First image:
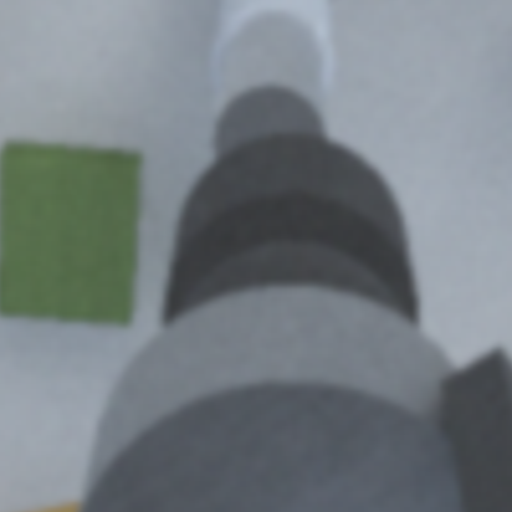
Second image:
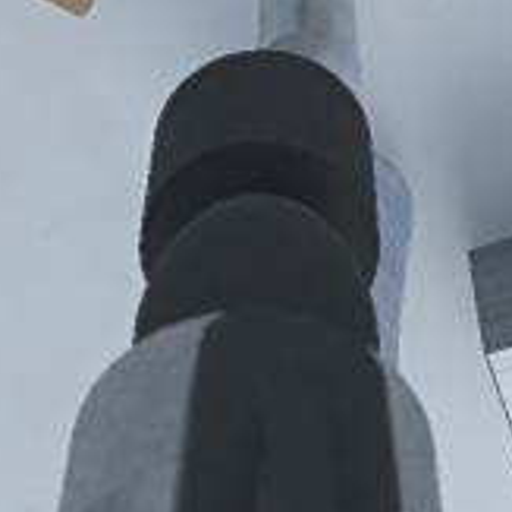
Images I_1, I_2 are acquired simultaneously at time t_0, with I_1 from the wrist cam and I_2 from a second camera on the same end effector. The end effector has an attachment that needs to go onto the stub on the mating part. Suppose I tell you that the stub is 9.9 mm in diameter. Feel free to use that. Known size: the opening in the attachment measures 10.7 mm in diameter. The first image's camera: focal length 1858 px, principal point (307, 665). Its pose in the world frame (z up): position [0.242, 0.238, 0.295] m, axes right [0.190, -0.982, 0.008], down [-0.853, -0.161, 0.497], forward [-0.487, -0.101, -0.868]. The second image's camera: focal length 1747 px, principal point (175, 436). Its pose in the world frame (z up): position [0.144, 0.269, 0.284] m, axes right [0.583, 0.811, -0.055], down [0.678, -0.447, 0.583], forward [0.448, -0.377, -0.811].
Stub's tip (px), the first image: (270, 143)
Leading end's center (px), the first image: (291, 249)
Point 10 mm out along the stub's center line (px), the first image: (269, 174)
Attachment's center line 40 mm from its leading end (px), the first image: (291, 448)
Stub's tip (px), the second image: (308, 79)
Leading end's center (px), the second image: (262, 151)
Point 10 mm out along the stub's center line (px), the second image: (308, 127)
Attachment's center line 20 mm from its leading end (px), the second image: (258, 272)
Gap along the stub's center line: 17.6 mm
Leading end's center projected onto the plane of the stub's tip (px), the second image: (265, 64)
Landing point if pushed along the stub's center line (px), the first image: (291, 188)
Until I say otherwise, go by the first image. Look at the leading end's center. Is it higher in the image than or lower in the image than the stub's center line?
Lower
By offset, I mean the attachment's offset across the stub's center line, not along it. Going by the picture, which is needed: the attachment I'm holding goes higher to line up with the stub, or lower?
higher
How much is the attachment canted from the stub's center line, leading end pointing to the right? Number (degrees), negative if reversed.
0
